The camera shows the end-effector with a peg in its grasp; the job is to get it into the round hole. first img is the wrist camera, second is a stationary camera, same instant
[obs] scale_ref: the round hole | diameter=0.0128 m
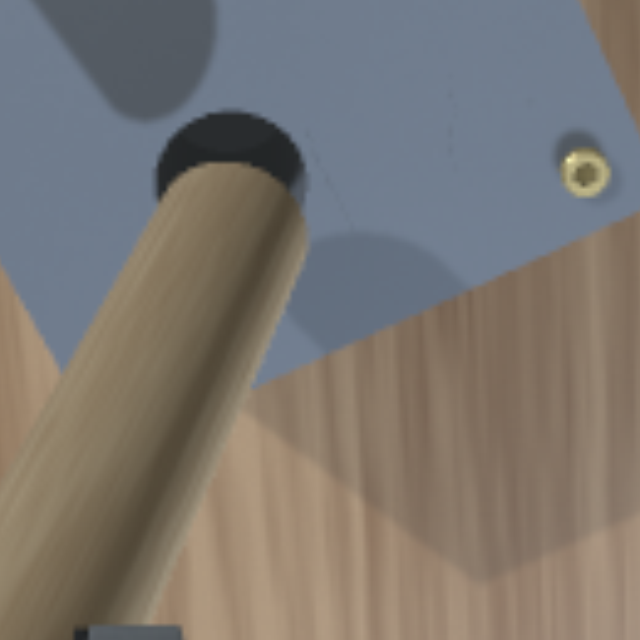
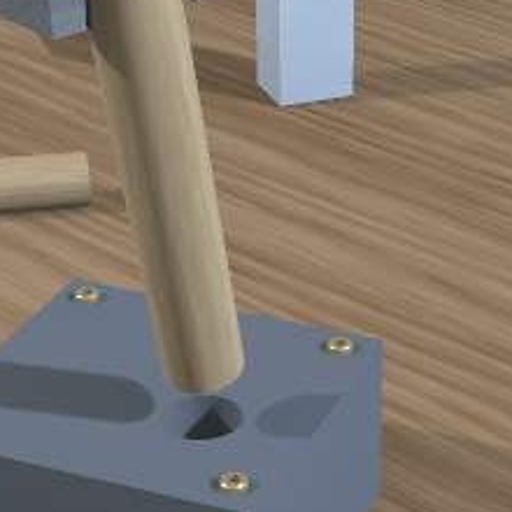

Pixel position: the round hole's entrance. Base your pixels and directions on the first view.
[230, 183]
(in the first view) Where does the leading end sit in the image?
[232, 232]
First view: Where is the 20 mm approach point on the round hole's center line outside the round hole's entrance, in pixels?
[233, 270]
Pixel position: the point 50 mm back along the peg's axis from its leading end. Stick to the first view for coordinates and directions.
[54, 591]
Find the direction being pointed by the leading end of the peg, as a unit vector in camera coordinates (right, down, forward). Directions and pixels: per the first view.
[0.23, -0.40, 0.89]
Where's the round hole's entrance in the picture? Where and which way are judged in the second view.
[202, 417]
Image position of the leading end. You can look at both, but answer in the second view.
[203, 364]
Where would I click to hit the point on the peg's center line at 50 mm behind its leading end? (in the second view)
[150, 94]
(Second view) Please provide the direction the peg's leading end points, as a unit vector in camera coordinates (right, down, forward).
[0.07, 0.74, 0.67]
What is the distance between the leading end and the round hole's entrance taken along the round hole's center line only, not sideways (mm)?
10 mm
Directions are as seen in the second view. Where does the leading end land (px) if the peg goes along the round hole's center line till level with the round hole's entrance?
[205, 419]
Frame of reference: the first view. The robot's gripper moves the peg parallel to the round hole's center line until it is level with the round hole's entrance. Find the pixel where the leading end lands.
[231, 192]
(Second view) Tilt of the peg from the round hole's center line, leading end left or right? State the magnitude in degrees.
right, 6.5°
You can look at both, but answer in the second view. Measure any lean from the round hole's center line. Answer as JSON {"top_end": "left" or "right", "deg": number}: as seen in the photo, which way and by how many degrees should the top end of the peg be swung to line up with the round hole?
{"top_end": "right", "deg": 6.5}
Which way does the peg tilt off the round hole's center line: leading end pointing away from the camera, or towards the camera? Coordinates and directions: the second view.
away
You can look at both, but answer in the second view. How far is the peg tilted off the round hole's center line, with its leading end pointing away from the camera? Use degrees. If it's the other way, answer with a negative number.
+13.2
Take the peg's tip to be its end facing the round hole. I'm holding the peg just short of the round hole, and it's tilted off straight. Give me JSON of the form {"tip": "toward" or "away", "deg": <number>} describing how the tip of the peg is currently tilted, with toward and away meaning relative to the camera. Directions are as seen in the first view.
{"tip": "toward", "deg": 6.1}
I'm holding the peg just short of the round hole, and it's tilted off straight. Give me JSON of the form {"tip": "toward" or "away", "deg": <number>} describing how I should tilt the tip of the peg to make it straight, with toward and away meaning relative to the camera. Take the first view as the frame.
{"tip": "away", "deg": 6.1}
